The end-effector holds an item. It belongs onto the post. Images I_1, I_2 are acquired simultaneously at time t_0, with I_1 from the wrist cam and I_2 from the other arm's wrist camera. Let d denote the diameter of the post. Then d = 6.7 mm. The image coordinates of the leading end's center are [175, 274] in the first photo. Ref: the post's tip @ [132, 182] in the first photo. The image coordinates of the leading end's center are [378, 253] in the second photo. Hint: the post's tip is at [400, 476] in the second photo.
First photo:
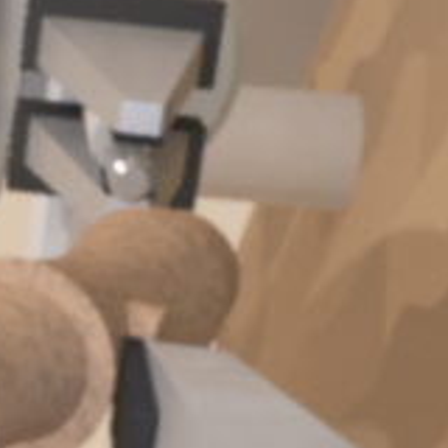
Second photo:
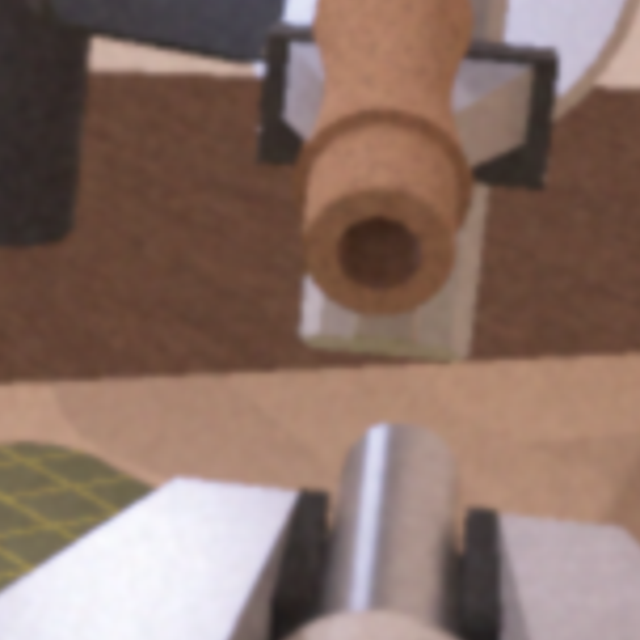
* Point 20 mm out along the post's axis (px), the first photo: [141, 213]
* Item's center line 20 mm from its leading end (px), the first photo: [108, 310]
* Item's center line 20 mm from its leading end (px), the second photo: [385, 133]
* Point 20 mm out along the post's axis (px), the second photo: [410, 388]
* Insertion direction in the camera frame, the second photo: [-0.08, 0.32, -0.95]
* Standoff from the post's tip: 64.9 mm
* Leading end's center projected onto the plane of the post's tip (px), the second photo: [332, 468]
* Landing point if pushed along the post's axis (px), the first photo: [136, 156]
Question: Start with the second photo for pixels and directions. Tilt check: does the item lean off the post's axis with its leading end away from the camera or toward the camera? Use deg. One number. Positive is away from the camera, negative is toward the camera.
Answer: +22
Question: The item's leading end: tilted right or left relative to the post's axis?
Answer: Right
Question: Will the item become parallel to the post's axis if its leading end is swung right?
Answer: No
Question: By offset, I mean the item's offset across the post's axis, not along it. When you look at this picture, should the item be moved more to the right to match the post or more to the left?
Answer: right
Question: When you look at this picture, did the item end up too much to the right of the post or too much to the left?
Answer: left
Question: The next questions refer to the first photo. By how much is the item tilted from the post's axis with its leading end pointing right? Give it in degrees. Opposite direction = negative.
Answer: +22
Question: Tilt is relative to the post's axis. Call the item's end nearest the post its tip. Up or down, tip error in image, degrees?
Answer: Down 4°
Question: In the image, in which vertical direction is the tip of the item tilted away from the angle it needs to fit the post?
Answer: Down
